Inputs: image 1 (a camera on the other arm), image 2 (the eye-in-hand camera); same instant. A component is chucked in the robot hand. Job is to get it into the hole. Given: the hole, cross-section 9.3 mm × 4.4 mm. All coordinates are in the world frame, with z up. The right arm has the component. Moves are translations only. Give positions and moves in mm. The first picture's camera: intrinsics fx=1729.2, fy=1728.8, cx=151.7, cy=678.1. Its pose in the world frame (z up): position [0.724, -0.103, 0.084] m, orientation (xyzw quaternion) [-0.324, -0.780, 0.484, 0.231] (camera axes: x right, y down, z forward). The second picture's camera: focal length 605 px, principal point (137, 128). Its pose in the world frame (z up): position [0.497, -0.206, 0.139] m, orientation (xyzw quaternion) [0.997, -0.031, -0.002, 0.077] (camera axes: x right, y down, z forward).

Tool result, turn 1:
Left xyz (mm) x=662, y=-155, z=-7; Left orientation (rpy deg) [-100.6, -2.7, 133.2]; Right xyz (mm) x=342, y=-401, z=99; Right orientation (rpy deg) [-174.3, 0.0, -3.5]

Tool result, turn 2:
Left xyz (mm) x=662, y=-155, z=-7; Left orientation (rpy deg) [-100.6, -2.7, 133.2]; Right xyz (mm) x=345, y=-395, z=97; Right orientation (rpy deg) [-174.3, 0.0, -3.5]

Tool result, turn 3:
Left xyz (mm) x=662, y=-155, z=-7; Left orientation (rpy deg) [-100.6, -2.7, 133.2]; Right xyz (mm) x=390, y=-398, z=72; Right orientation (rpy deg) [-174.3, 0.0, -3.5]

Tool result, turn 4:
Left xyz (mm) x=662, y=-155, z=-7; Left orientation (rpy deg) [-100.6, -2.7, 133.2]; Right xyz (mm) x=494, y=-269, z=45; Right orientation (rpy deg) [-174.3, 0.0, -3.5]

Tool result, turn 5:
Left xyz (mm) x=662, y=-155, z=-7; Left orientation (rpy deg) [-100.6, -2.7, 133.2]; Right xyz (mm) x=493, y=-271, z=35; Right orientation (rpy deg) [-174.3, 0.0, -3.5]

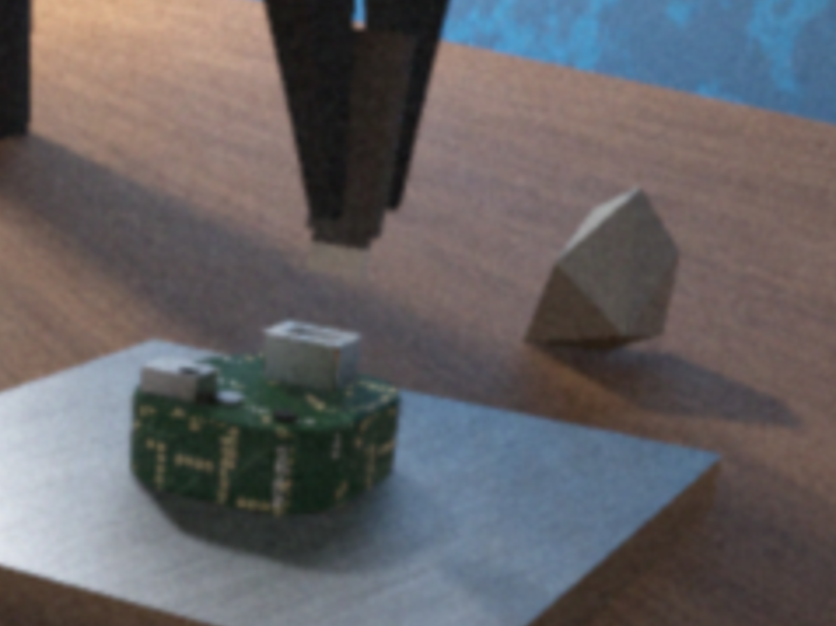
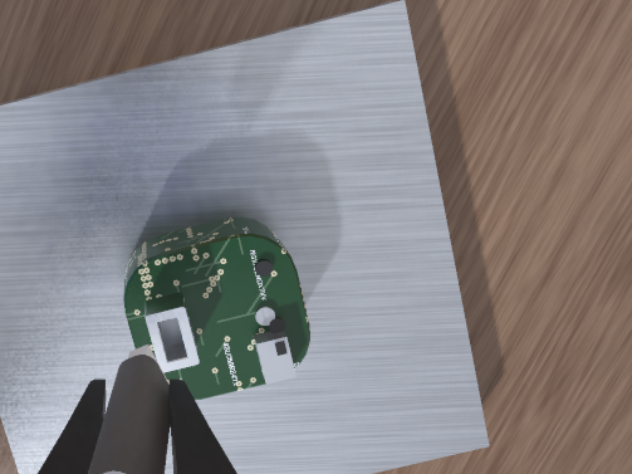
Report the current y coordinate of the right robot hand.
-271
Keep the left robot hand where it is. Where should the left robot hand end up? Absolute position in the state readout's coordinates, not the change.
x=662, y=-155, z=-7
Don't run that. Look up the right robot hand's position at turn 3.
x=390, y=-398, z=72
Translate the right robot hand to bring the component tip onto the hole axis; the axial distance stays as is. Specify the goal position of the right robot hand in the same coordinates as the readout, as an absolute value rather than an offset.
x=498, y=-271, z=35
